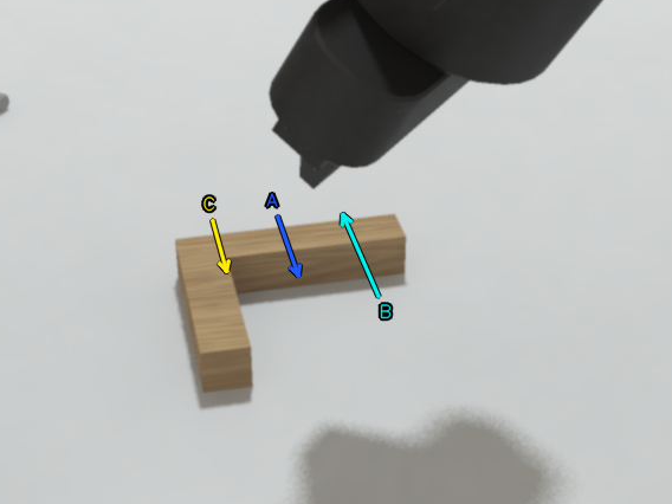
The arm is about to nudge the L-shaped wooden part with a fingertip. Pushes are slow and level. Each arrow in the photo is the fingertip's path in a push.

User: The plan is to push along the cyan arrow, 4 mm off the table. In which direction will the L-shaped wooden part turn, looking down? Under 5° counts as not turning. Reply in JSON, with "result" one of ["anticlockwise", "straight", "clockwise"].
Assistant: {"result": "anticlockwise"}
